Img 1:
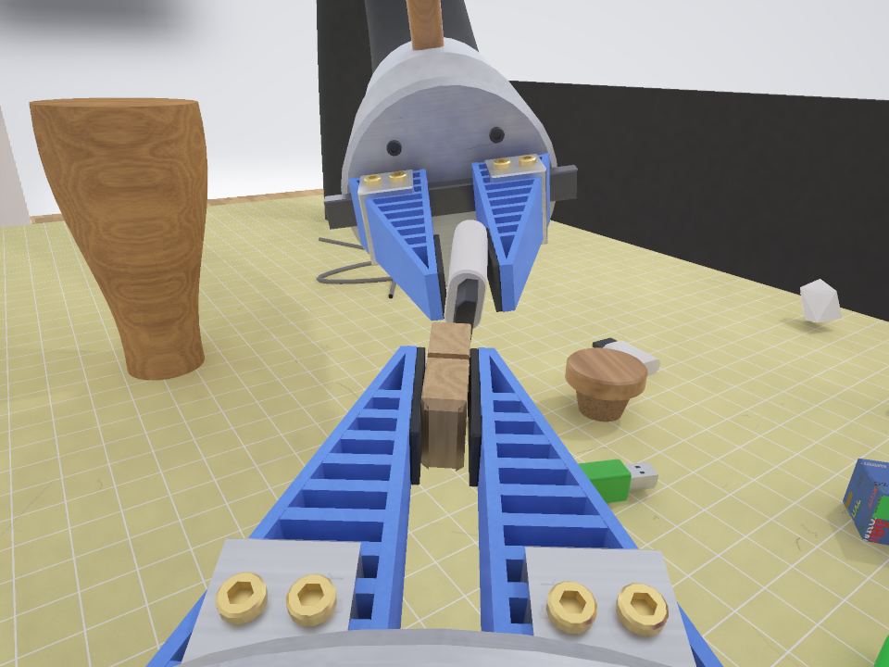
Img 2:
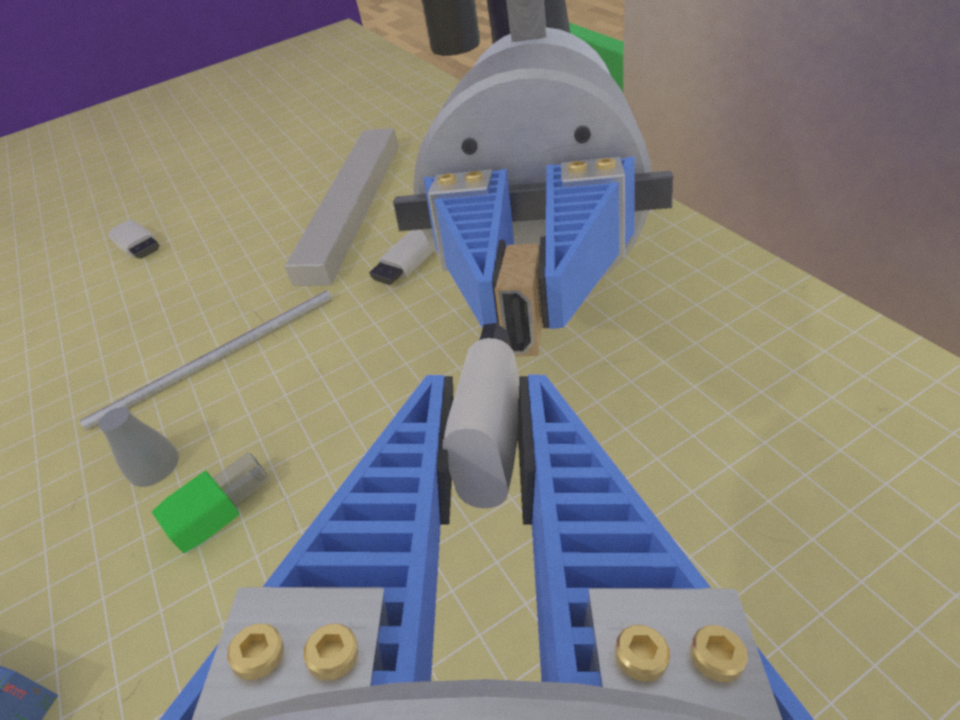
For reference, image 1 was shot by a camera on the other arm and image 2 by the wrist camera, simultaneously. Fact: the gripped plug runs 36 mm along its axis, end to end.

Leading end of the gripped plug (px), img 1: [463, 325]
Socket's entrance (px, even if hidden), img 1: [450, 356]
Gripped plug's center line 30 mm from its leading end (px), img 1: [468, 258]
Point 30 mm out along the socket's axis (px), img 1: [457, 281]
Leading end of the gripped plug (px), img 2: [501, 351]
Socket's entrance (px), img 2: [517, 323]
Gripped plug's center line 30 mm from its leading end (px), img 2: [480, 447]
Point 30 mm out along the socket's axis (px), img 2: [502, 406]
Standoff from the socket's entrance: 12 mm
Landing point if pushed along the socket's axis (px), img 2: [507, 323]
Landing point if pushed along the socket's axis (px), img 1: [461, 357]

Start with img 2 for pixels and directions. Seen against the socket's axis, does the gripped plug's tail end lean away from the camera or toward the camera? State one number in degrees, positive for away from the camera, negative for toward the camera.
-1

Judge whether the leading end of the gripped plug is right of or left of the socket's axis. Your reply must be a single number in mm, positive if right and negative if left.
-2

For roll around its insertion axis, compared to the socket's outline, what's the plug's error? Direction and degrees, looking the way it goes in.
Counterclockwise 5°

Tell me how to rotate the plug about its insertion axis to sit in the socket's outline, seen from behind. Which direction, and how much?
Clockwise, 5 degrees

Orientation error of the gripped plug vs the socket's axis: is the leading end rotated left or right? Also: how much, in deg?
0 deg

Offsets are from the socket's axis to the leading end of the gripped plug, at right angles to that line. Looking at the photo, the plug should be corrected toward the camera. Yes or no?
Yes

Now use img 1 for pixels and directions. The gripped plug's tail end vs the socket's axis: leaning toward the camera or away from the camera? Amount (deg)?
Toward, 1 deg
